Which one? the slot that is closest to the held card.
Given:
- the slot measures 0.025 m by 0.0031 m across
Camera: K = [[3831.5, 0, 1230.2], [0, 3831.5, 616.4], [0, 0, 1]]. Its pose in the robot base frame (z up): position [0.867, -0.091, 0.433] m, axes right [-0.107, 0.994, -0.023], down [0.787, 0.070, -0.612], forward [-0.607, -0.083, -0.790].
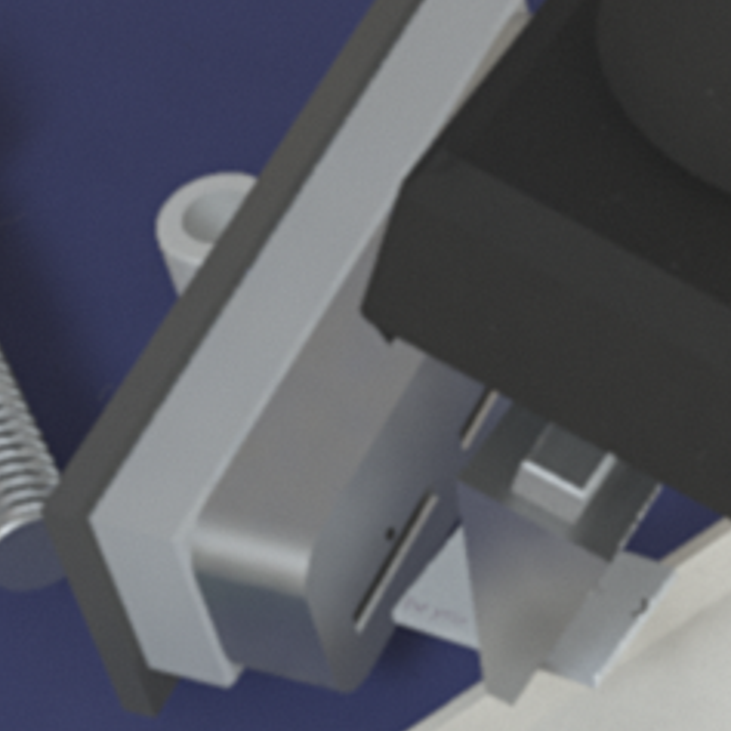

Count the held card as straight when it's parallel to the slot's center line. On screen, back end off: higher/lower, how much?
Lower, 4°

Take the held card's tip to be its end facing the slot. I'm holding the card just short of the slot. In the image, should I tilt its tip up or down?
Down

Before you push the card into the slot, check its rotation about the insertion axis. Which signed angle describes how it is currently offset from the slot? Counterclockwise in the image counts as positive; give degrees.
-9°

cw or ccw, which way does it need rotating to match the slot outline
ccw

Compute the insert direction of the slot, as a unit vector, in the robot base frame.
[-0.21, -0.98, 0.00]

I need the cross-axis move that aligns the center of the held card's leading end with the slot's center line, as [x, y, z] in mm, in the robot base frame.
[0.0, 0.0, -0.9]

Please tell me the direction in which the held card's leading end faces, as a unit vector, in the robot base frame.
[-0.27, -0.96, 0.02]
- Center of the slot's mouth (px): (395, 555)
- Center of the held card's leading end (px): (436, 561)
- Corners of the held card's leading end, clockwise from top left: (477, 503), (479, 514), (393, 620), (391, 610)
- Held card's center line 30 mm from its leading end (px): (624, 623)
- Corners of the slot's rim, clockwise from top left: (431, 483), (435, 497), (359, 628), (355, 614)
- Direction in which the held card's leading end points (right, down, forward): [-0.93, -0.29, 0.23]
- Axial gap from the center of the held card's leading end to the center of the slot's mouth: 7 mm
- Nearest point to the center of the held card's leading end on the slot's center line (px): (437, 565)
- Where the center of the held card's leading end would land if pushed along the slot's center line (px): (394, 551)
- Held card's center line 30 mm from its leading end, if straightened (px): (630, 610)
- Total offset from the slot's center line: 1 mm
